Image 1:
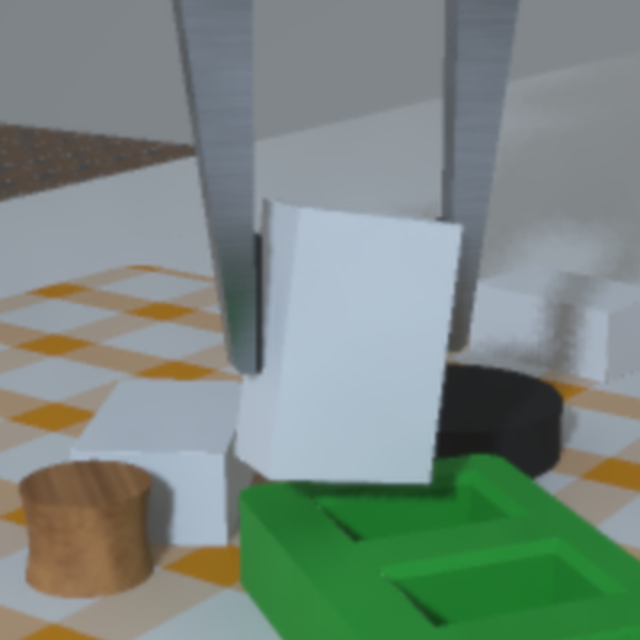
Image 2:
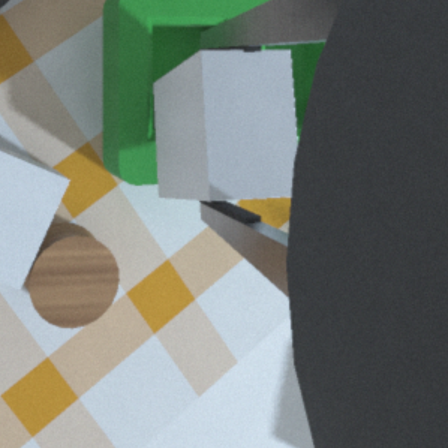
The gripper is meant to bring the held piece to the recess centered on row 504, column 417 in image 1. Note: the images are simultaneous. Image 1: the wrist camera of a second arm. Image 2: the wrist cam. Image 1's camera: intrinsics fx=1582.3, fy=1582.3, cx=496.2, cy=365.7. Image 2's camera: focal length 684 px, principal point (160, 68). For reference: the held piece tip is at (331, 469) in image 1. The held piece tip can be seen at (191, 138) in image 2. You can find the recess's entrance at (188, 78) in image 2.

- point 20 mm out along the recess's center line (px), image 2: (216, 79)
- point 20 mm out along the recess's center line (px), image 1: (419, 405)
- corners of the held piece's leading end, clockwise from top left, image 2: (153, 83), (222, 82), (229, 193), (158, 197)
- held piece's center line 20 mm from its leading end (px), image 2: (212, 133)
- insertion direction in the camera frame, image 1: [-0.03, 0.96, 0.29]
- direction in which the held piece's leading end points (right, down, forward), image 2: [-0.22, 0.17, 0.96]
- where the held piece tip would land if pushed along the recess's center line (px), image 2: (180, 135)
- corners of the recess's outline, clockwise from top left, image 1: (320, 496), (470, 475), (516, 511), (359, 536)

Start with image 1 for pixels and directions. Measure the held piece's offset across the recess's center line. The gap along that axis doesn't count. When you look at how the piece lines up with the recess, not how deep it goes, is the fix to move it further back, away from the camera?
Yes
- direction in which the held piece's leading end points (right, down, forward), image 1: [-0.13, 0.98, 0.12]
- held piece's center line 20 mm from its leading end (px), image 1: (343, 363)

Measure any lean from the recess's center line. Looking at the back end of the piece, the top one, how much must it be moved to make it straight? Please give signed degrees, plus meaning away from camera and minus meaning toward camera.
-10°

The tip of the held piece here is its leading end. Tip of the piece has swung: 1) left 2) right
1
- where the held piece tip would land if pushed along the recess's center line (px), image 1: (331, 512)
